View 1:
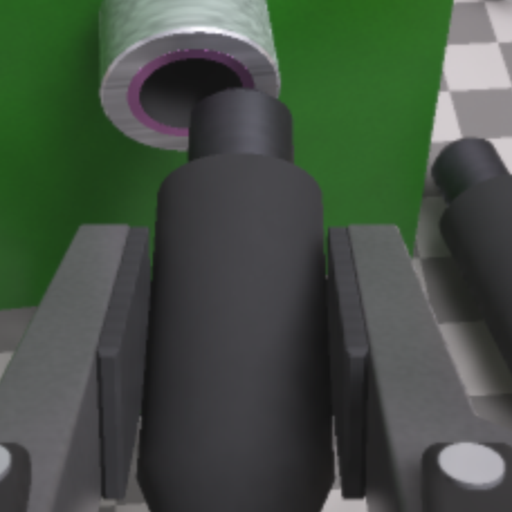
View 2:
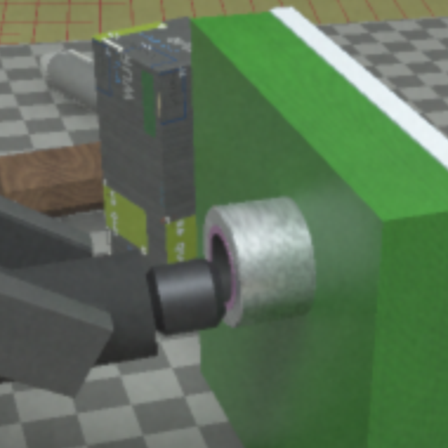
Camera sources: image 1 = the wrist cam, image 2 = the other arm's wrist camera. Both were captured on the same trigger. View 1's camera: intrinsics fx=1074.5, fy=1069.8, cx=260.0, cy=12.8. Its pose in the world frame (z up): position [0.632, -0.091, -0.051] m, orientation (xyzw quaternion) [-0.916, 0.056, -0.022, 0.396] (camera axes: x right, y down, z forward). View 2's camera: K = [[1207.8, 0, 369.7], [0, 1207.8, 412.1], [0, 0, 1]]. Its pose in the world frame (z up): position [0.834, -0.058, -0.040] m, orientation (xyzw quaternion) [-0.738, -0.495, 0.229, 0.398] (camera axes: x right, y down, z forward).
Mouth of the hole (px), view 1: (191, 94)
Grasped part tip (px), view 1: (241, 109)
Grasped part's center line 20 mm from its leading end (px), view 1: (239, 243)
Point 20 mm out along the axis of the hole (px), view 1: (204, 218)
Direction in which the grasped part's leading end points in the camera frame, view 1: [0.00, -0.74, 0.67]
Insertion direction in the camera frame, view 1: [-0.12, -0.68, 0.72]
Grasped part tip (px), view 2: (220, 291)
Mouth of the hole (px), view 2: (221, 267)
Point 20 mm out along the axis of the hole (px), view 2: (120, 283)
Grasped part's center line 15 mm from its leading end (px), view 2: (142, 304)
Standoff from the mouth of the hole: 2.3 mm
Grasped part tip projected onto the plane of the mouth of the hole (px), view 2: (232, 289)
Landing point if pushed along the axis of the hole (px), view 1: (239, 96)
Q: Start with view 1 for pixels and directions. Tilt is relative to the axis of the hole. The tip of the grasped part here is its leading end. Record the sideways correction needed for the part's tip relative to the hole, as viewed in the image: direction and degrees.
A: Left, 7°
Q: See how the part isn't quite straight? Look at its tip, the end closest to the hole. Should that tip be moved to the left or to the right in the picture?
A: Left
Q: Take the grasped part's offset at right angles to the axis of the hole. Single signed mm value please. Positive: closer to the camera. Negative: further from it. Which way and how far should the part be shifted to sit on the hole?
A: 1.6
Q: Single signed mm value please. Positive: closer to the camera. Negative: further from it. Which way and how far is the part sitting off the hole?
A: -1.6
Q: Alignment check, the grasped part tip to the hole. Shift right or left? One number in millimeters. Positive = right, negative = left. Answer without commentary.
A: -6.3
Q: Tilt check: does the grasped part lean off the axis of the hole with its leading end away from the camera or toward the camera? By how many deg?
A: 4 deg toward
